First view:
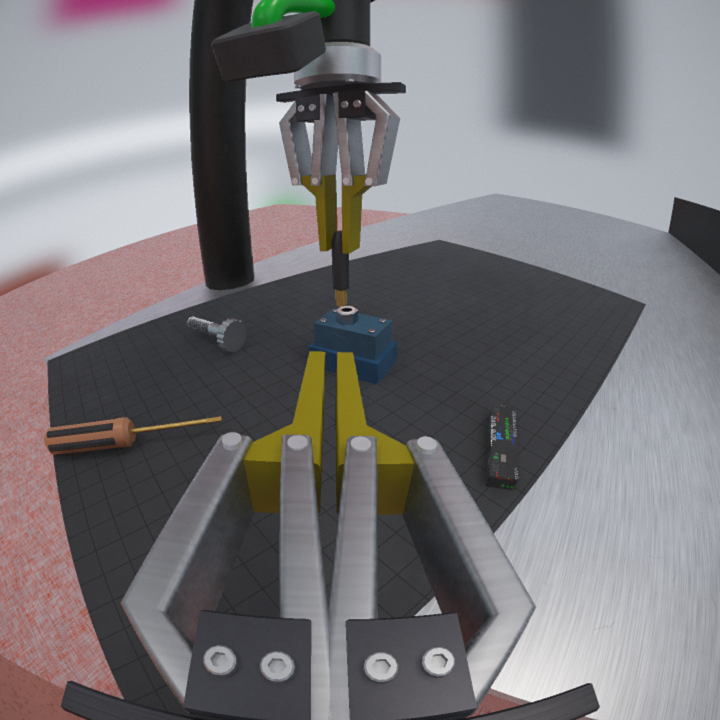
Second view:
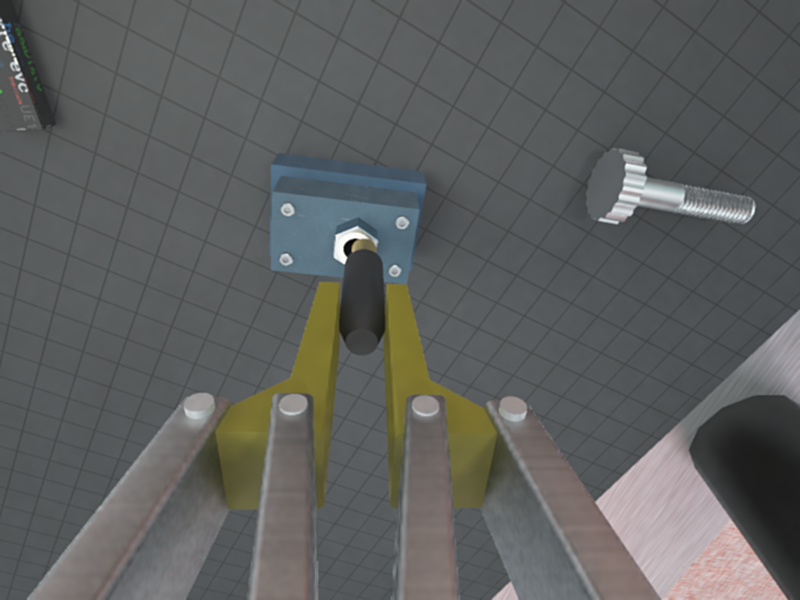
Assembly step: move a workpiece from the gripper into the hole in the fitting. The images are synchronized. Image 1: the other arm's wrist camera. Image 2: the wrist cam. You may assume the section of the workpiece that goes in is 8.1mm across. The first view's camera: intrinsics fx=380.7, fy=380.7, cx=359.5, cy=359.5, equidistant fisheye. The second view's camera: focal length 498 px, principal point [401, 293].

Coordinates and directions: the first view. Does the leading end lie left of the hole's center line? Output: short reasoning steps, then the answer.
Leading end at [341, 305], hole at [346, 309]
Gap along the axis ≈ 4.3 mm
Pushed straight in, it lands at [341, 310]
Its miss has a component of 5.3 px left
Scale that way ≈ 1.35 px/mm
Offset = 5.3 / 1.35 = 3.9 mm
Final answer: Yes
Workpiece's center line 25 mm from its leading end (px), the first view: [340, 272]
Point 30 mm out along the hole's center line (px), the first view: [346, 271]
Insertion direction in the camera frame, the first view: [0.00, 0.86, 0.51]
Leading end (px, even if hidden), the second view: [364, 248]
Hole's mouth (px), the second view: [355, 249]
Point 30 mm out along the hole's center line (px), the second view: [352, 291]
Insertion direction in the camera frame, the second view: [-0.05, -0.49, 0.87]
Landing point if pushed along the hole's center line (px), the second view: [364, 242]

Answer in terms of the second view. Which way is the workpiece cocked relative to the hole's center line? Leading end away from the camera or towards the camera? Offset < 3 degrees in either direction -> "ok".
ok

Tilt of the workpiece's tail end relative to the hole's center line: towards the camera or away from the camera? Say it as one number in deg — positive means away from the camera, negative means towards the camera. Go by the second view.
0
